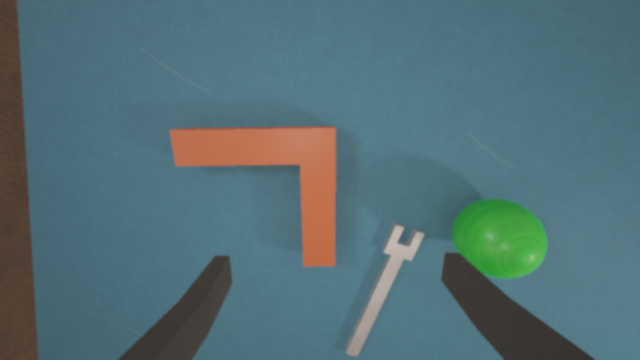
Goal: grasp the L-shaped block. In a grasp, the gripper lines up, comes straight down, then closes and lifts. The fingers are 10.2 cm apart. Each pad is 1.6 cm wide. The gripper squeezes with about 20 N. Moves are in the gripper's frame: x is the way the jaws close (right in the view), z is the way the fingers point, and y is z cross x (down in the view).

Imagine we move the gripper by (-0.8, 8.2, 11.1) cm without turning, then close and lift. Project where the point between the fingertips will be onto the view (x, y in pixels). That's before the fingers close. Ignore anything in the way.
(319, 273)

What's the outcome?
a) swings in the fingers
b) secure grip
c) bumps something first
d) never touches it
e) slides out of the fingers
d

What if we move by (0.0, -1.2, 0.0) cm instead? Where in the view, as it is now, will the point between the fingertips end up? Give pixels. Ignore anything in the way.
(338, 245)

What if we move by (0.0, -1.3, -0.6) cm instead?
(339, 249)

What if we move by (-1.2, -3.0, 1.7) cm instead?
(311, 198)

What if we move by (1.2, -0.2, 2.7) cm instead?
(353, 237)

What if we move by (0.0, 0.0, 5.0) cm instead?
(331, 223)

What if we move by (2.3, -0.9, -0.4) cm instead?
(390, 256)

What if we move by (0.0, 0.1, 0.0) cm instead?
(337, 269)

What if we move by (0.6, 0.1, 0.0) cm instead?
(350, 269)
